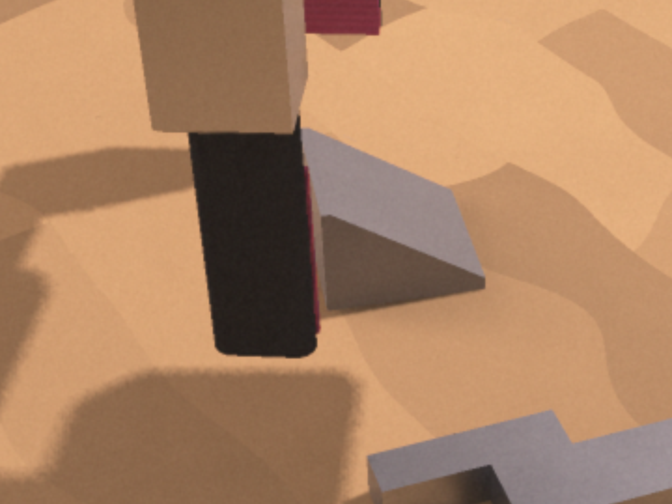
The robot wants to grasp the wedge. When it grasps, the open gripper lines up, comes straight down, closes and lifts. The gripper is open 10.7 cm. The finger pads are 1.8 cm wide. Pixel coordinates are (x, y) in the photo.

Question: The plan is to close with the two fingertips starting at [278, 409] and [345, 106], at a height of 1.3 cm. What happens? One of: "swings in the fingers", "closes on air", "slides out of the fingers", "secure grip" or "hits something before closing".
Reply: secure grip
